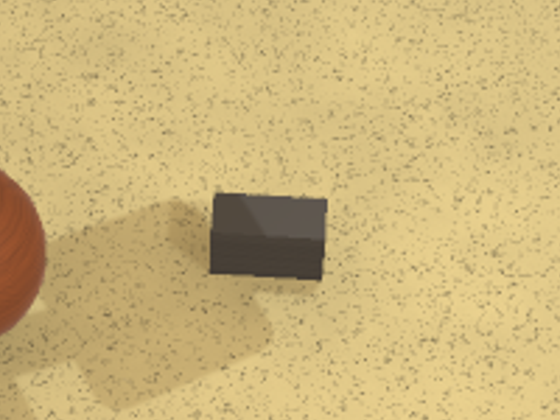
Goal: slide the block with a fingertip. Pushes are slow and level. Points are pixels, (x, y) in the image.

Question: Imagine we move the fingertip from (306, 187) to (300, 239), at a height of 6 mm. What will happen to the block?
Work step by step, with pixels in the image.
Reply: In the image, it goes mostly down.
The center of mass is at (268, 236). Projected to the push's height, it's at (267, 245).
The push's line passes right of the center of mass.
Pushing down, right of the center of mass, turns it clockwise.
Answer: It slides, and turns clockwise by about 35° (seen from above).
